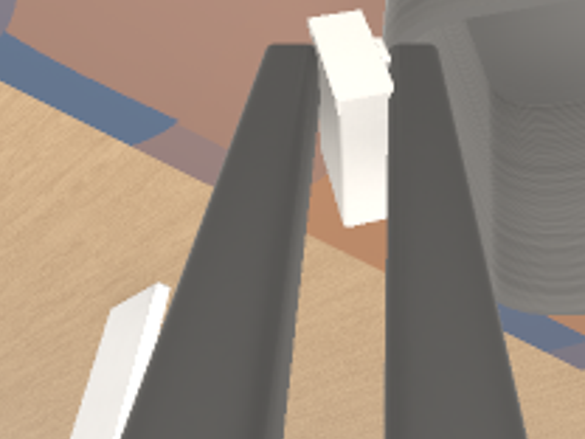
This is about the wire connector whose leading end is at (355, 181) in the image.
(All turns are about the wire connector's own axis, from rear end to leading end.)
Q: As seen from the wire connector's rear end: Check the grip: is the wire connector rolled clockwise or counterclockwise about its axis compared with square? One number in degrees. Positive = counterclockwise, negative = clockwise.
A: 16.2
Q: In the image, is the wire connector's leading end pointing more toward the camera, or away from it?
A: away
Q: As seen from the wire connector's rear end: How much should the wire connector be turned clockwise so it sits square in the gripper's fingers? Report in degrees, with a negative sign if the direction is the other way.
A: 16.2
